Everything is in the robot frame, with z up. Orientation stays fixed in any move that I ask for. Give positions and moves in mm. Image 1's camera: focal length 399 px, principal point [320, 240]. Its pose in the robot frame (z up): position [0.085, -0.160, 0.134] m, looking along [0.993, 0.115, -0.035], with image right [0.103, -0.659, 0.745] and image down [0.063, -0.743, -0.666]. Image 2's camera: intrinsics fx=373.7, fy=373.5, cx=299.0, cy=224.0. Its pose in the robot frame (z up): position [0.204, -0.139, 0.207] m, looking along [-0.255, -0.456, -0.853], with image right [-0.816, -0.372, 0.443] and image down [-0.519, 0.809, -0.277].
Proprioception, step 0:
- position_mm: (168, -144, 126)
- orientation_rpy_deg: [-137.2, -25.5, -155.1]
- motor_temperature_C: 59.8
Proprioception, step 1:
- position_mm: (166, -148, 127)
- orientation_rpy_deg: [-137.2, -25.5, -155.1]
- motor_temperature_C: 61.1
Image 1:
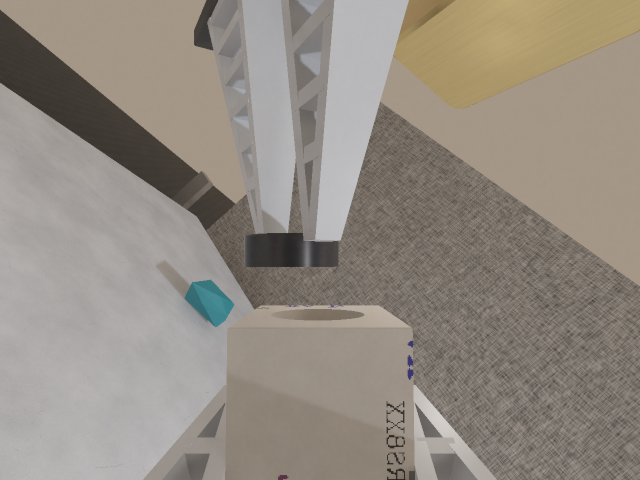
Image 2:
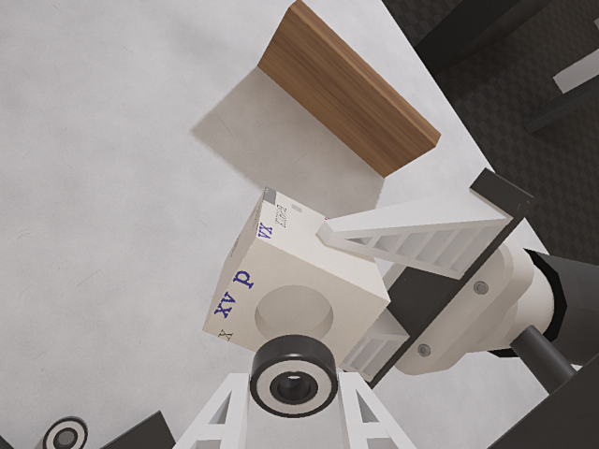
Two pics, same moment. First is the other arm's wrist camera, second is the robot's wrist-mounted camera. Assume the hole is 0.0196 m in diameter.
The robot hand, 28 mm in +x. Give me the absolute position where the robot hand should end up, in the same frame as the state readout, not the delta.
(194, -148, 127)

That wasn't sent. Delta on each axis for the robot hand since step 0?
(-2, -4, 1)
